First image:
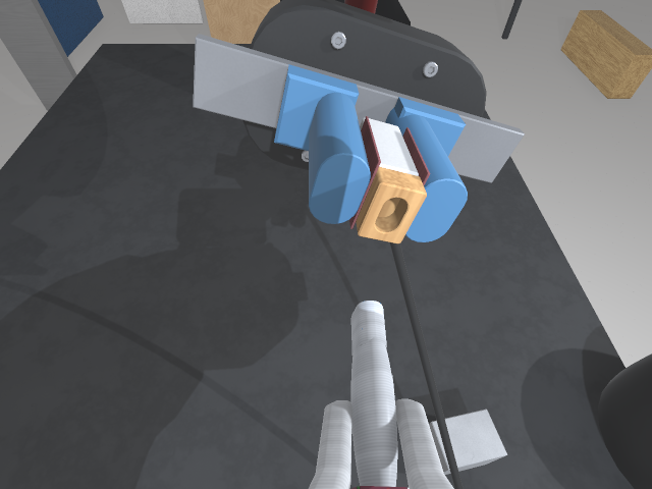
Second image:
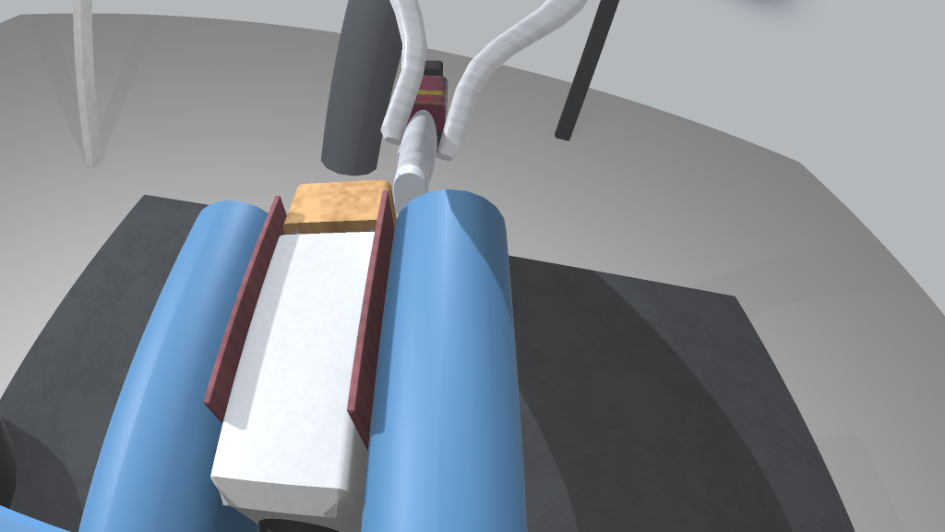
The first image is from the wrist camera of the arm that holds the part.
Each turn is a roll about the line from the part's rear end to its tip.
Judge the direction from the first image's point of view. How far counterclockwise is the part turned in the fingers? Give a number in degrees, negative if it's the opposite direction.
-17

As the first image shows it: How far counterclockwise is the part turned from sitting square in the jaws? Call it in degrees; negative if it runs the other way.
-17

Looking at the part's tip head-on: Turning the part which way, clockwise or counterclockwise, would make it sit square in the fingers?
clockwise

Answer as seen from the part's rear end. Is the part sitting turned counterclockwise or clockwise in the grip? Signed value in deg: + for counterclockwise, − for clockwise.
-17
